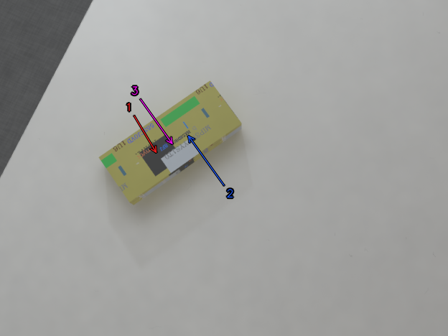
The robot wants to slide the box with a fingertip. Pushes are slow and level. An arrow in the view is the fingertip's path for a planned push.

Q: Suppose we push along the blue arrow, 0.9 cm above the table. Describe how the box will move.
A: It slides, and turns counterclockwise by about 20° (seen from above).
